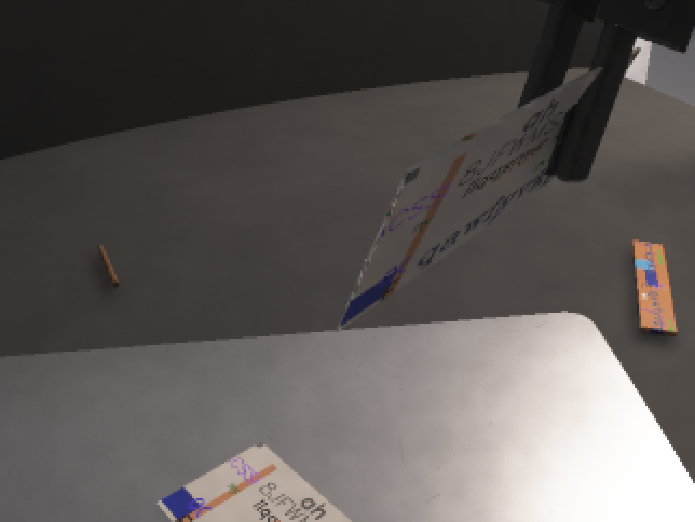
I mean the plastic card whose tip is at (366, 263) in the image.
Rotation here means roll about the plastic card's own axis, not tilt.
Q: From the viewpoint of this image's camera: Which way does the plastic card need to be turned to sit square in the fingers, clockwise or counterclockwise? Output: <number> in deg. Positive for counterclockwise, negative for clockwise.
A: +23
